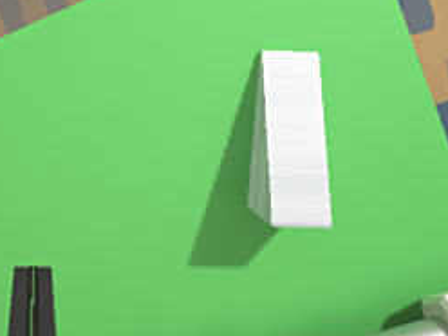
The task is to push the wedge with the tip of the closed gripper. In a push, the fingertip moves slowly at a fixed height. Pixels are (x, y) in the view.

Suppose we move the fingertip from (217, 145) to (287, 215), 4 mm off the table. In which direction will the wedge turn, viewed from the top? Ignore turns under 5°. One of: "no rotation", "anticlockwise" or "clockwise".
anticlockwise
